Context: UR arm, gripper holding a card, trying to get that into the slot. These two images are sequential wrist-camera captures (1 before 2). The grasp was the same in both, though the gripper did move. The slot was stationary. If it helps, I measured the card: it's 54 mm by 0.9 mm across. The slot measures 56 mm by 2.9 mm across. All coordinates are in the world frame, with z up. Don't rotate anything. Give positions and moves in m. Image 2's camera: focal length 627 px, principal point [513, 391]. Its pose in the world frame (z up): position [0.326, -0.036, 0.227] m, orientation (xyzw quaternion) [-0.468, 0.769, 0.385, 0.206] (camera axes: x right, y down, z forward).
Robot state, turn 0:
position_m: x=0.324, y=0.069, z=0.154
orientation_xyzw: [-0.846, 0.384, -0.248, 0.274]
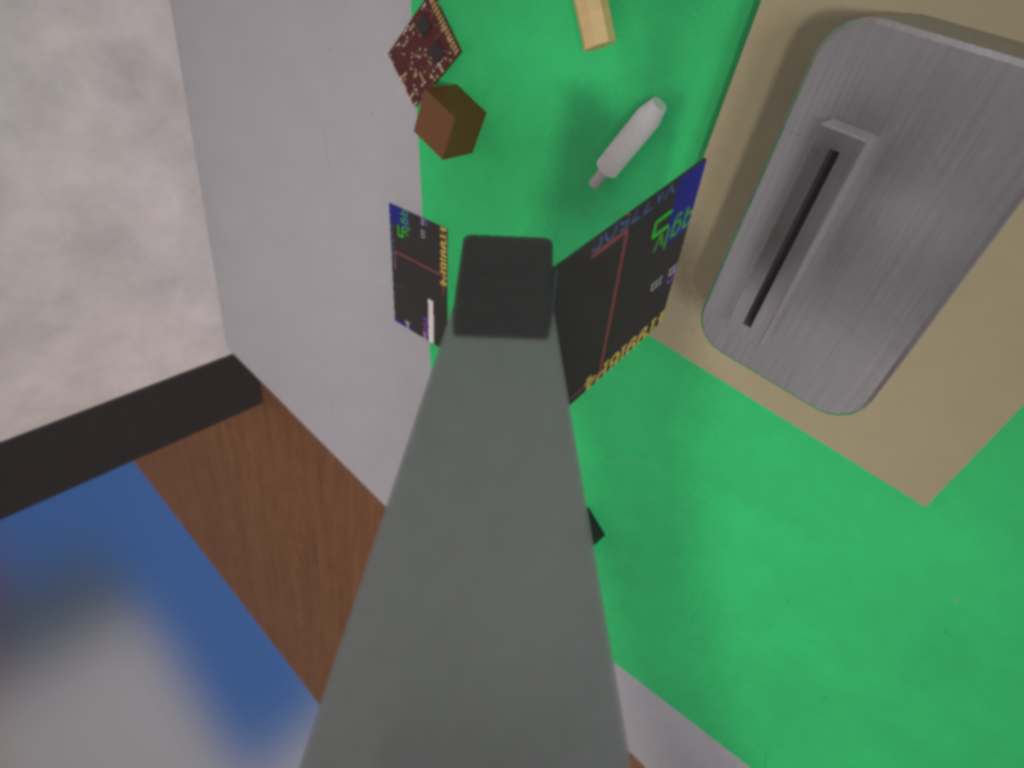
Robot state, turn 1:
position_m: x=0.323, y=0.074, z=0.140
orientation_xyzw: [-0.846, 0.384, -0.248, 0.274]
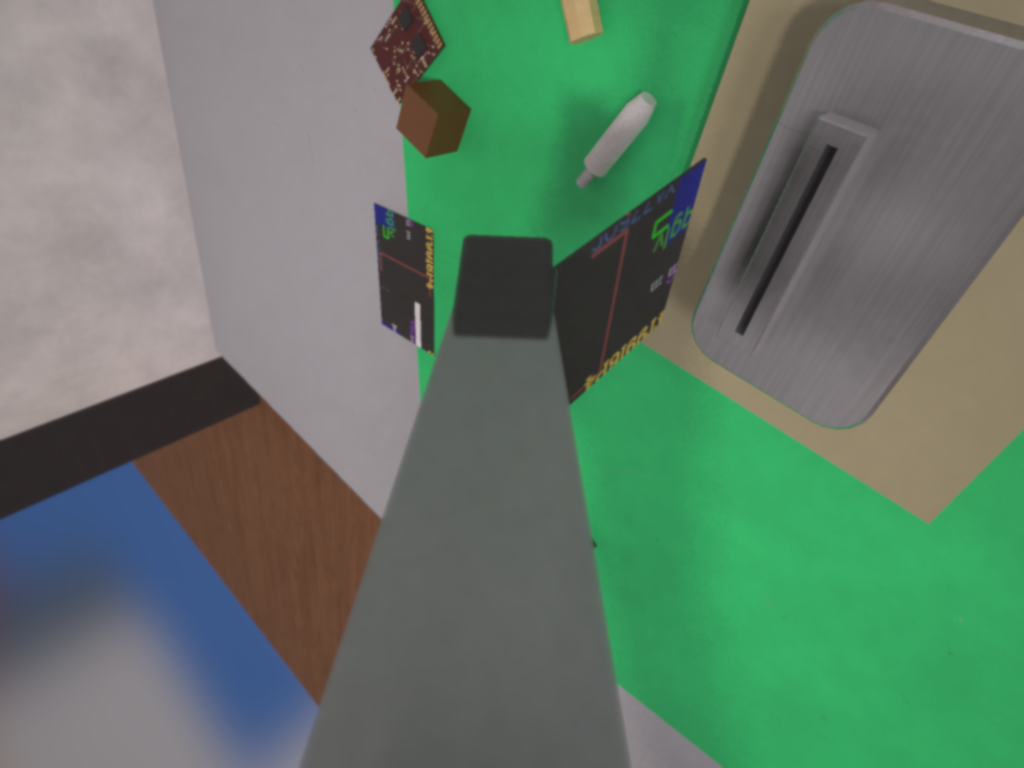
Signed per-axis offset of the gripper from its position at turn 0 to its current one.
x=-0.001, y=0.005, z=-0.014
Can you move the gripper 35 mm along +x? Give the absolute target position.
x=0.358, y=0.074, z=0.140
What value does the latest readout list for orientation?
[-0.846, 0.384, -0.248, 0.274]
